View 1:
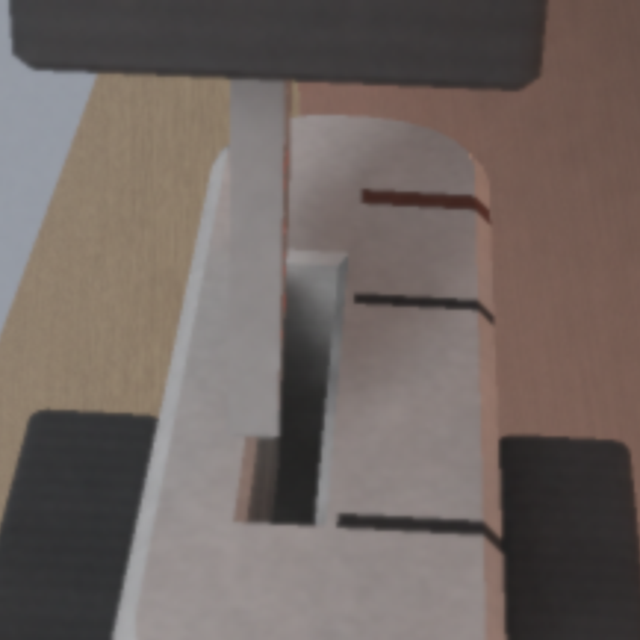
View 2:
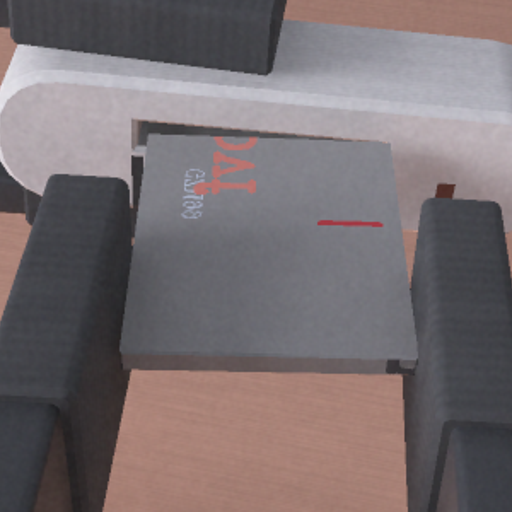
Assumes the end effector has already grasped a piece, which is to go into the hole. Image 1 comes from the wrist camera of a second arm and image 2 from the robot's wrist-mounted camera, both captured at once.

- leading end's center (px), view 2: (269, 146)
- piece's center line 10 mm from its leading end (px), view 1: (264, 109)
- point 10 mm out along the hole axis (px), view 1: (301, 176)

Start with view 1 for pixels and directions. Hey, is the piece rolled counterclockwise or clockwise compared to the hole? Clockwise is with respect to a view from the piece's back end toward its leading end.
counterclockwise
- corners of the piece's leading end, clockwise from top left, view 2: (148, 132), (390, 141), (388, 158), (149, 150)

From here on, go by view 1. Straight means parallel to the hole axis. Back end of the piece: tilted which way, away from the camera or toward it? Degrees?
Away from the camera, 2.4°

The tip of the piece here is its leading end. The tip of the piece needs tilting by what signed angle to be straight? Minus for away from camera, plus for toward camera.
-2.4°
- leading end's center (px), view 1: (261, 315)
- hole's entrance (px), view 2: (258, 146)
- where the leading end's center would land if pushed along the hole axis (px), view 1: (261, 360)
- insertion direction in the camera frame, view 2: [0.00, -0.68, 0.74]

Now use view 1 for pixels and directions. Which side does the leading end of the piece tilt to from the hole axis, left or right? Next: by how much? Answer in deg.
left, 0.2°

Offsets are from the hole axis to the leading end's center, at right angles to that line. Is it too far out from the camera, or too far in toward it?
Too far out from the camera, 1.2 mm.
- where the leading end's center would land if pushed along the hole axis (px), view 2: (270, 133)
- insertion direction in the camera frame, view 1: [-0.06, 0.78, 0.62]
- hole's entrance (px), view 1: (296, 373)
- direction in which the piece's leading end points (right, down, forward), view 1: [-0.06, 0.81, 0.59]
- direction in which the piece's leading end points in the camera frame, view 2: [-0.04, -0.68, 0.73]

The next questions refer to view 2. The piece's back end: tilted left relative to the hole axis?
no

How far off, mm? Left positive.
-1.1 mm

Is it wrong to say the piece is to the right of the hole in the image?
No
